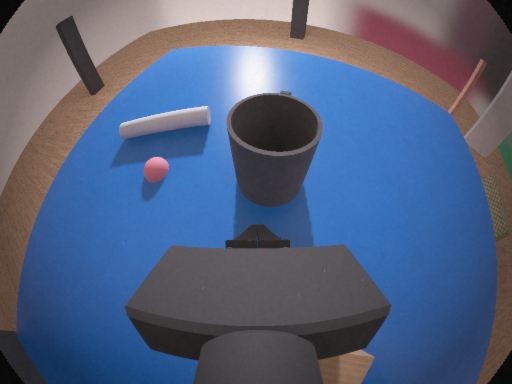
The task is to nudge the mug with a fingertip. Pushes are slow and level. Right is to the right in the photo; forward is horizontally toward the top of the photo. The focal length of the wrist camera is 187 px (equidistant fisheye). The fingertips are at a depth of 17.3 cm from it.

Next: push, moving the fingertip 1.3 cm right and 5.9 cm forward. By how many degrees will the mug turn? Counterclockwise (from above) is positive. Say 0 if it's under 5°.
0

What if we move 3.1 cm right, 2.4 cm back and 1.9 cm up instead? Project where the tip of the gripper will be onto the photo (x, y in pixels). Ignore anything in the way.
[295, 248]
